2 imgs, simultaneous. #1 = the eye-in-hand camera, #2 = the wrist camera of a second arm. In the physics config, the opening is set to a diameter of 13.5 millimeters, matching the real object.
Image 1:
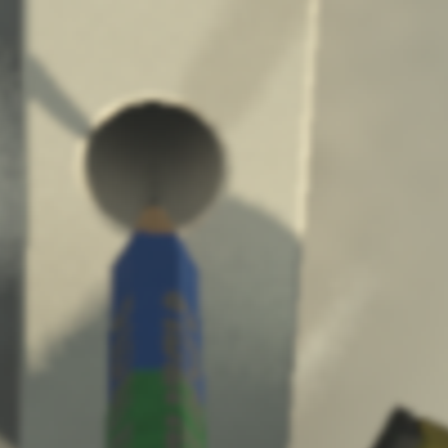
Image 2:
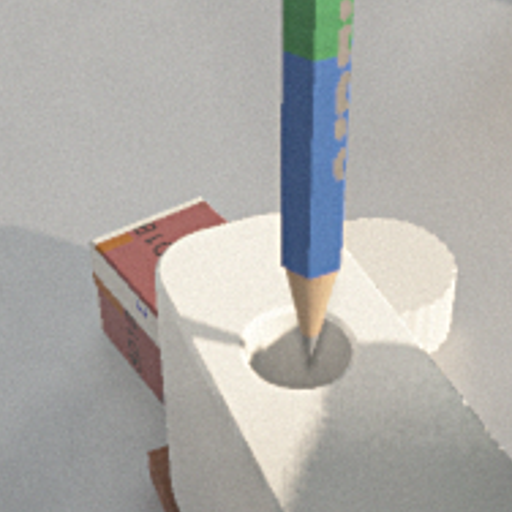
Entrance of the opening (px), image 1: x=153, y=169
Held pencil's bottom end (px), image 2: x=309, y=352

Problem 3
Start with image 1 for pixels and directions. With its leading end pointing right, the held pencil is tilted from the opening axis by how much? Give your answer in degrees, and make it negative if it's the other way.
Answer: 0

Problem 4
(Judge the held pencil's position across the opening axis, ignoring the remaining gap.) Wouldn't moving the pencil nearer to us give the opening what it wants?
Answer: Yes

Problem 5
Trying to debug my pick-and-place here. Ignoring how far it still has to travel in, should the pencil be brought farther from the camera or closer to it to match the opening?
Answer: Closer
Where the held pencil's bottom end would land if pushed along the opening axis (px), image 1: x=153, y=197
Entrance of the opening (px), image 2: x=298, y=345
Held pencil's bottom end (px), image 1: x=153, y=201
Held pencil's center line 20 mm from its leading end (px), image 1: x=154, y=290
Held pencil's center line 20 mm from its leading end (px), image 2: x=312, y=222
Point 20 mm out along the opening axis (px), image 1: x=153, y=255
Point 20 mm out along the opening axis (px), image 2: x=300, y=218
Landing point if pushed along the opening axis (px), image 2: x=309, y=360

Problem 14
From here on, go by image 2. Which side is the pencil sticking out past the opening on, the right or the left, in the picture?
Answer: right

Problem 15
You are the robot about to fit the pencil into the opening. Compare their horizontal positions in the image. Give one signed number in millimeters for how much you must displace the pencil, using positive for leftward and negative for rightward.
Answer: +1.3 mm
